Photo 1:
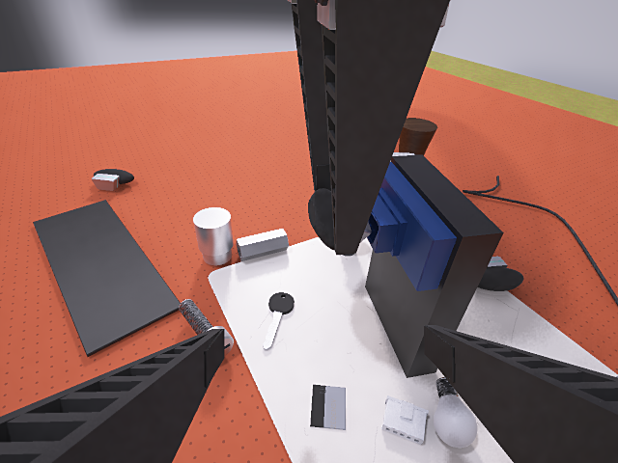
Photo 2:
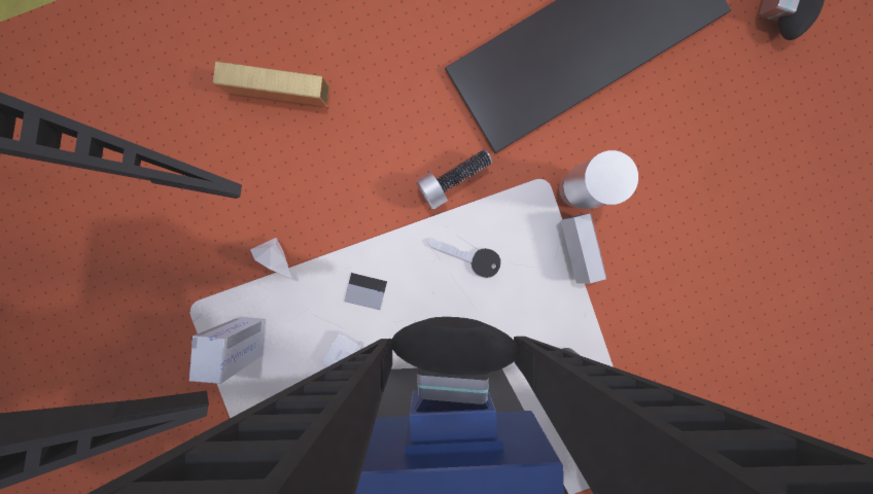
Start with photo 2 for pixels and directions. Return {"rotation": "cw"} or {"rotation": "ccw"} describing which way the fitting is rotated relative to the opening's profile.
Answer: {"rotation": "cw"}
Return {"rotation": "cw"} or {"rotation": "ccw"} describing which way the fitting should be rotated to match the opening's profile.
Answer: {"rotation": "ccw"}
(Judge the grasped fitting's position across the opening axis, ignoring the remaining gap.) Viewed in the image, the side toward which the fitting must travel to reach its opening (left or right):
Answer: Left
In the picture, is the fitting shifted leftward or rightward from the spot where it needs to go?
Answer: It's shifted rightward.
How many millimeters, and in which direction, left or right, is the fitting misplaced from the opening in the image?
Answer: 0.9 mm, right
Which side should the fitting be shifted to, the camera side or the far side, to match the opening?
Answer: The camera side, 1.8 mm.
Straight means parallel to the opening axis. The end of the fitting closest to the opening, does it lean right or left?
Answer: It leans left.
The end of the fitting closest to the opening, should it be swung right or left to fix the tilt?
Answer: It should be swung right.
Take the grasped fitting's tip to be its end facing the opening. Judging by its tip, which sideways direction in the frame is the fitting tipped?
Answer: Left
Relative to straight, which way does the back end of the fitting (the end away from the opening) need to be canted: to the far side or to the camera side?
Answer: Far side
